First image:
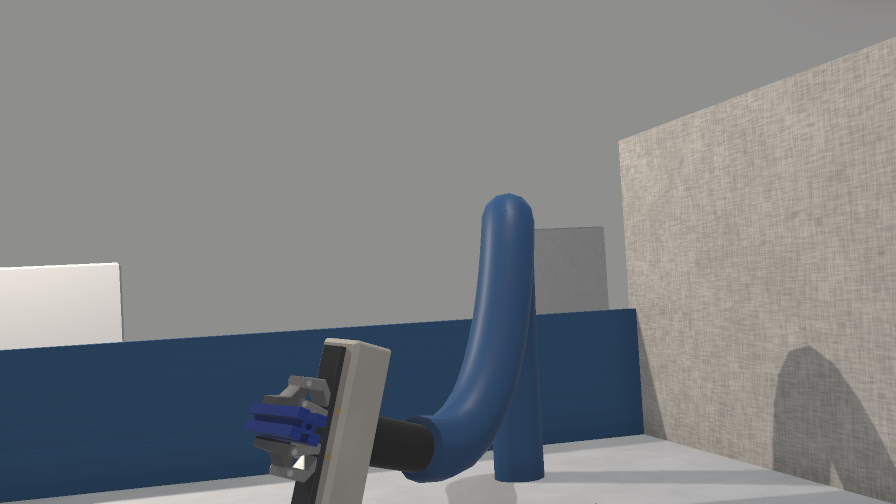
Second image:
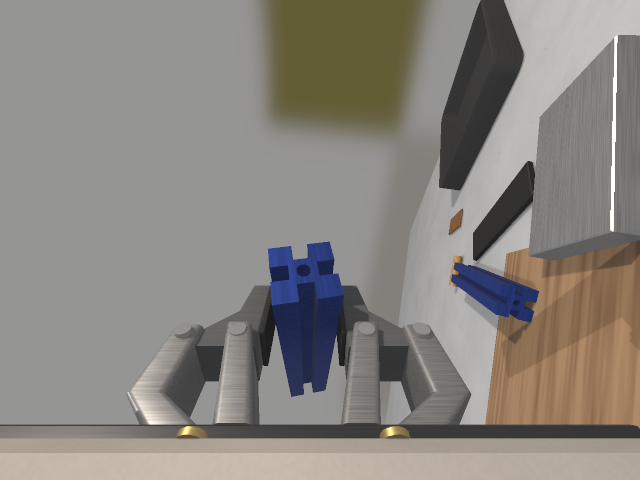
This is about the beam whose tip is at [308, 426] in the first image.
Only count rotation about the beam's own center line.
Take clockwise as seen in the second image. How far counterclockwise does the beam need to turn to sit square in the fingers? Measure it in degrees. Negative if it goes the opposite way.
-10
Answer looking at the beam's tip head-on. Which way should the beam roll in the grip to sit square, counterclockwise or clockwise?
counterclockwise
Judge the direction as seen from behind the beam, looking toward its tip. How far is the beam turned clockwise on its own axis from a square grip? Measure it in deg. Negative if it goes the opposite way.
-10
